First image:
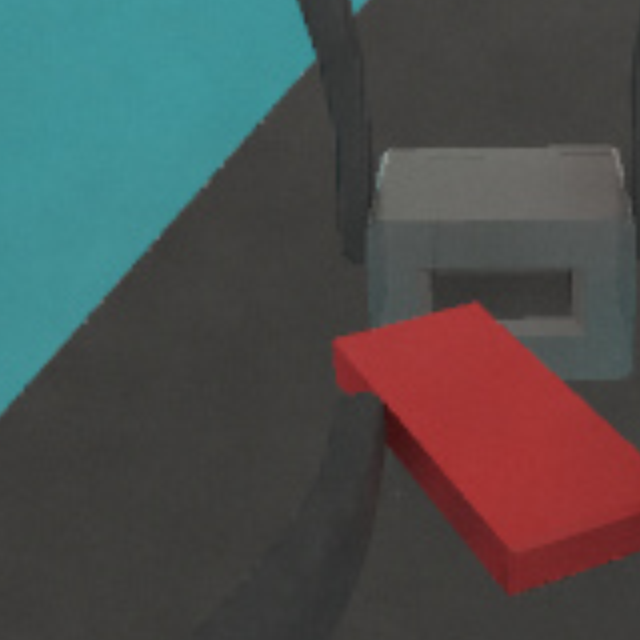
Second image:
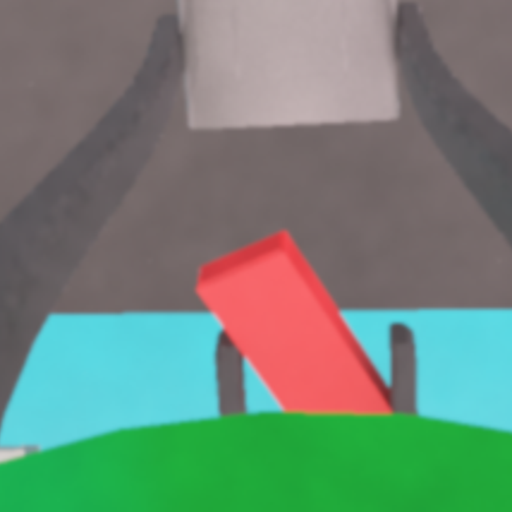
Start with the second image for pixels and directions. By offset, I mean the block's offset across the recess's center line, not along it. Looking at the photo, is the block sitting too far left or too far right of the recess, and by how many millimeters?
Too far left, 11.2 mm
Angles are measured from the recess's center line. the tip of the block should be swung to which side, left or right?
right
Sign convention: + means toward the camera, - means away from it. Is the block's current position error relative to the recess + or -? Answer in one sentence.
The error is +.
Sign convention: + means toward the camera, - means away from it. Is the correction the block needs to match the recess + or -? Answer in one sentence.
The correction is -.
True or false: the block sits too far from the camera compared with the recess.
False
